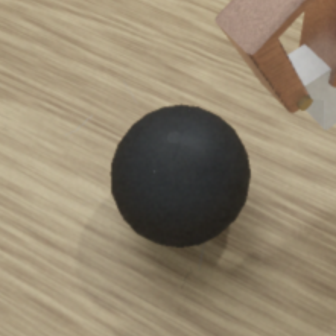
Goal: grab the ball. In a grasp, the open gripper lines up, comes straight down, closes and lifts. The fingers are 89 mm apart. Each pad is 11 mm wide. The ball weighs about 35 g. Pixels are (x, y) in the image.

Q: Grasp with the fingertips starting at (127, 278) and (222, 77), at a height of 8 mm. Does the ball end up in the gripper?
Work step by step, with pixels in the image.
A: Way in: clear.
The fingers overlap it by 40 mm from their tips.
Width at the pads: 47 mm
Once gripped, the pads press on it about 10° from head-on.
Weight: about 35 g
Center of mass: (181, 175), 7 mm horizontally from the middle of where it's gripped
The pads can hold that.
Answer: Yes.
